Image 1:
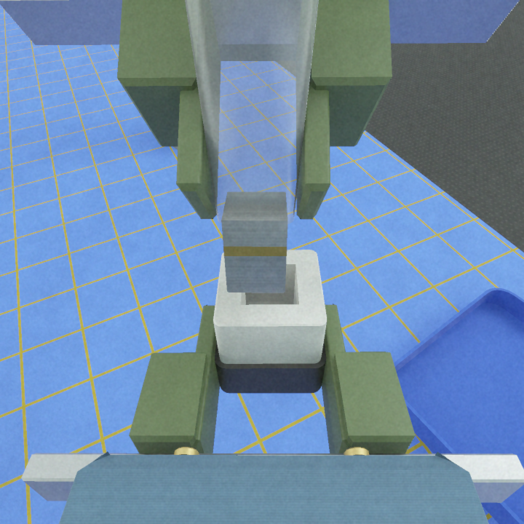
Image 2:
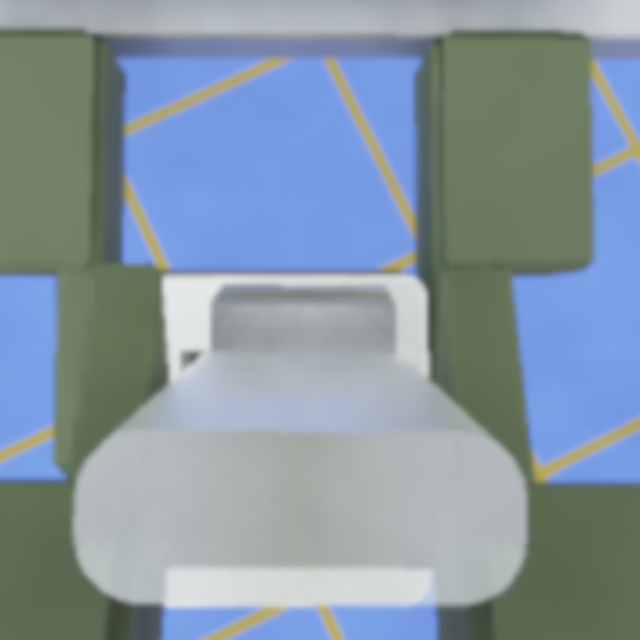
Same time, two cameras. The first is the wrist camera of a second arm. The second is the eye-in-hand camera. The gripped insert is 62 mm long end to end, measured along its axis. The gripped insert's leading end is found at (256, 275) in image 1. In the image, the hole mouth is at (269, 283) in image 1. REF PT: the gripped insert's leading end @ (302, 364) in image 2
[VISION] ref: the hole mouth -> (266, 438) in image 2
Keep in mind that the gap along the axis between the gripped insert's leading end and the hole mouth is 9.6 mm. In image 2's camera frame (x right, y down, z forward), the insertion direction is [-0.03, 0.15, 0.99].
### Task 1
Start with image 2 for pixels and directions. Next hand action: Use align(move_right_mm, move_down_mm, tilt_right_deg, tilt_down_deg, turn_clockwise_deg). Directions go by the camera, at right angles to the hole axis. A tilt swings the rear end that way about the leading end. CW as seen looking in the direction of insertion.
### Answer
align(-3.2, 6.5, 1, -7, 0)
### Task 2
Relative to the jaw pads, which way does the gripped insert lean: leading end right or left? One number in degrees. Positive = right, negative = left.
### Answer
0
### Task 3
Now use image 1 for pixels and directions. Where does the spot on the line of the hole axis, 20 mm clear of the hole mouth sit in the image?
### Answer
(269, 226)
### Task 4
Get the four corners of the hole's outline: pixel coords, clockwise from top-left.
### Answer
(243, 264), (295, 264), (299, 304), (240, 304)
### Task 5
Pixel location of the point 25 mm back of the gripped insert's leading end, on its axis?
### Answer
(255, 182)
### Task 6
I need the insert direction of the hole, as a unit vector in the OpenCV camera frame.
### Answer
[0.02, 0.73, 0.68]
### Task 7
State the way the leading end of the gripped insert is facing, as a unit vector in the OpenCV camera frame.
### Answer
[0.01, 0.81, 0.59]
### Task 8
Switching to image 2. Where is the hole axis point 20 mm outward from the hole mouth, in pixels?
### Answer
(263, 448)
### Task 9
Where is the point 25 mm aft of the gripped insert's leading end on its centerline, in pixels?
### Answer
(302, 407)
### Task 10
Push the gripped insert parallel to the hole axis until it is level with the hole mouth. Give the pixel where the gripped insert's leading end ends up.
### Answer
(301, 364)
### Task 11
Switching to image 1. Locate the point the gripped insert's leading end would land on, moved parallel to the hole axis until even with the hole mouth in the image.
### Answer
(257, 301)
